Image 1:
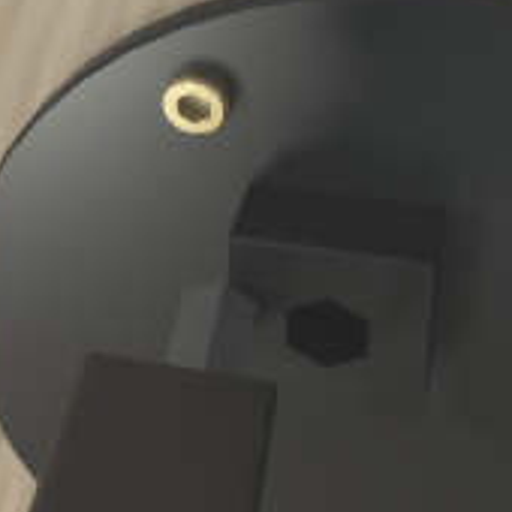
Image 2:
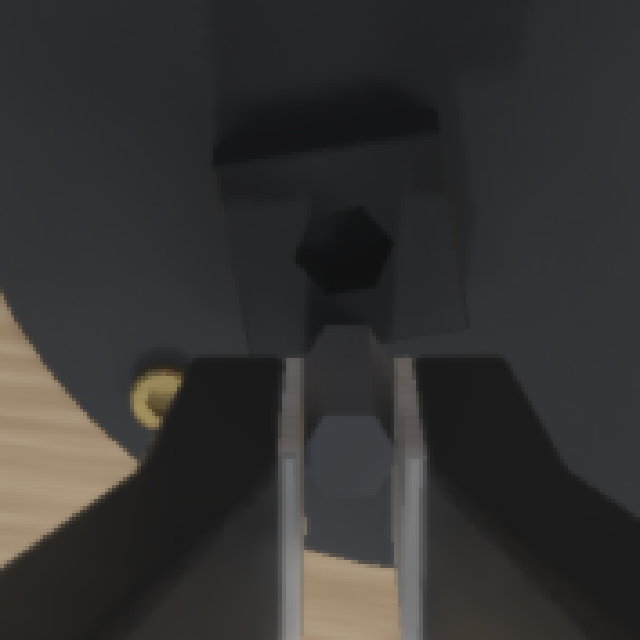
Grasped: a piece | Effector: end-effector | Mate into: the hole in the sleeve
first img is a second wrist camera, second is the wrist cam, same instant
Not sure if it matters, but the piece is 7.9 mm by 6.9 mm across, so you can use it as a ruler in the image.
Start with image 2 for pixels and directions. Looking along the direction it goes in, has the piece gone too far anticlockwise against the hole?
No
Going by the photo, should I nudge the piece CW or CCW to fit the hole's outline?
Nudge it 9.5° CCW.
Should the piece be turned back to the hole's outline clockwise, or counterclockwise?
counterclockwise
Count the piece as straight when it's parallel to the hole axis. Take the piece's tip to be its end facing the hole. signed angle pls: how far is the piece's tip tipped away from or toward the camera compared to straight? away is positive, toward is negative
+6.6°
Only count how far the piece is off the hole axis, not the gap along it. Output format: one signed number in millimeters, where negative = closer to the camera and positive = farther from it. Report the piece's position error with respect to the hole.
10.6
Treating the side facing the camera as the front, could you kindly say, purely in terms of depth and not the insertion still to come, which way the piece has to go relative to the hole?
Toward the front
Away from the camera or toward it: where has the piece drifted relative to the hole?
Away from it
